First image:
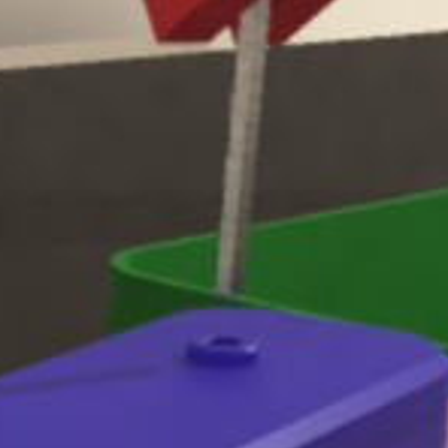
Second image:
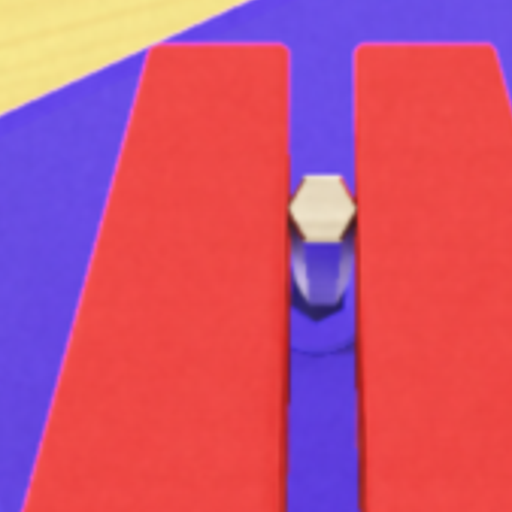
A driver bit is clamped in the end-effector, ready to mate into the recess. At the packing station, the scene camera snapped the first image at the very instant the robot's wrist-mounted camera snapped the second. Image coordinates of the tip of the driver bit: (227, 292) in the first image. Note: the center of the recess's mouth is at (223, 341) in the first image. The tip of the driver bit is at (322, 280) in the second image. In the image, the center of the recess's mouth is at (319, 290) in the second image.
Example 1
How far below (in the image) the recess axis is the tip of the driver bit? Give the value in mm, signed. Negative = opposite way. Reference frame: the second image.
-0.2
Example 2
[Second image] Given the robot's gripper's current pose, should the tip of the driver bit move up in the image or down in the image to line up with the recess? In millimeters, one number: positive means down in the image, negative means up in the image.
0.2
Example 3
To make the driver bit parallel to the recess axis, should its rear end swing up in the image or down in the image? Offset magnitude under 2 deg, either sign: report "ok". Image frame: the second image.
ok
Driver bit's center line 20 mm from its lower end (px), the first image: (245, 111)
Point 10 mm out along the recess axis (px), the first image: (229, 250)
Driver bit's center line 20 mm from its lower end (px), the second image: (322, 255)
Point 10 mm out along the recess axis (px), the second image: (325, 276)
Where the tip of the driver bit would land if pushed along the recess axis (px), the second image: (319, 287)
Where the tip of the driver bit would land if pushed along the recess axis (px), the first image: (224, 341)
